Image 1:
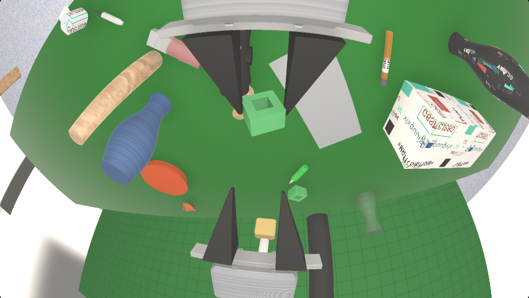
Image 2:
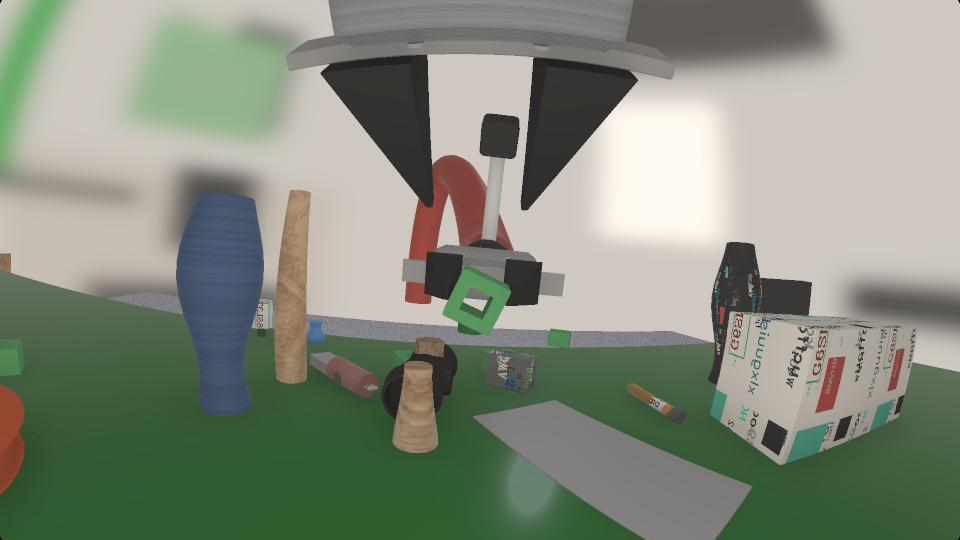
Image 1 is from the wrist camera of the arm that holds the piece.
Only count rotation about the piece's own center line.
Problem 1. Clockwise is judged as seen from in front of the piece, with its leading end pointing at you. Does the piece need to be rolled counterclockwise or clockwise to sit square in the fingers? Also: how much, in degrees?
21.2° counterclockwise
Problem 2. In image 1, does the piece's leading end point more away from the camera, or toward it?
Away
